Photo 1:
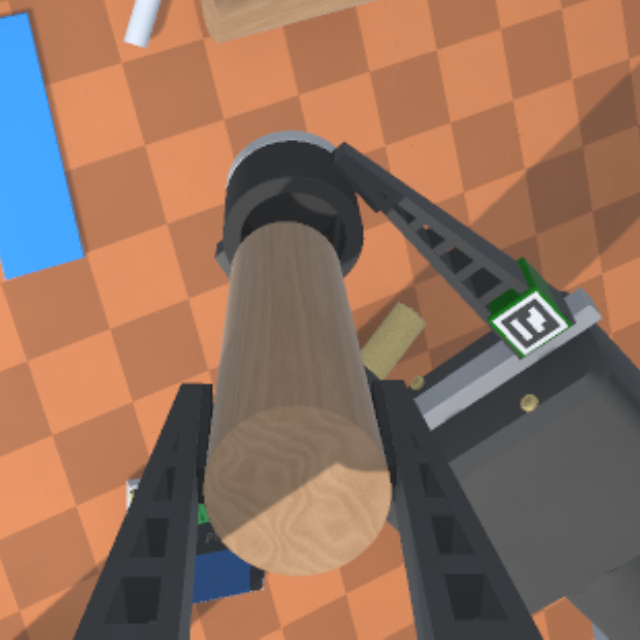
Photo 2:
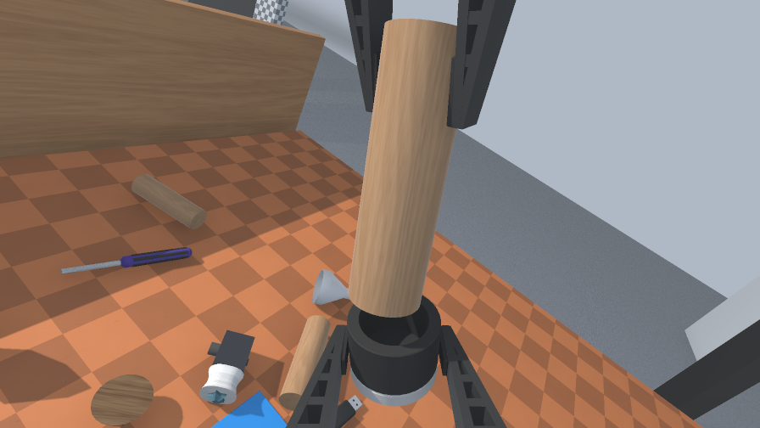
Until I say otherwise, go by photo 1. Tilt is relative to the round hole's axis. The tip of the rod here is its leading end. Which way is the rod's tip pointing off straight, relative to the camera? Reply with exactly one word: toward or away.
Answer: away
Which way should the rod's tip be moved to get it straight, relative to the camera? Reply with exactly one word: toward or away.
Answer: toward
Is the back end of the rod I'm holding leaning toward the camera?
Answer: Yes.
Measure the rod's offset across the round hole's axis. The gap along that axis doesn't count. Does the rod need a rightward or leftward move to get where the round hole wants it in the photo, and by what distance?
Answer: Rightward, 2.5 mm
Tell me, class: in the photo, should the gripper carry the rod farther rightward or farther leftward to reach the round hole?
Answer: It should carry it farther rightward.
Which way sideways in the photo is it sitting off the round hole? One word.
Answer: left
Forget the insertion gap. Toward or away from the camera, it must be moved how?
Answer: Toward the camera
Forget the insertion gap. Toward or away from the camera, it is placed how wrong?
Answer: Too far away from the camera
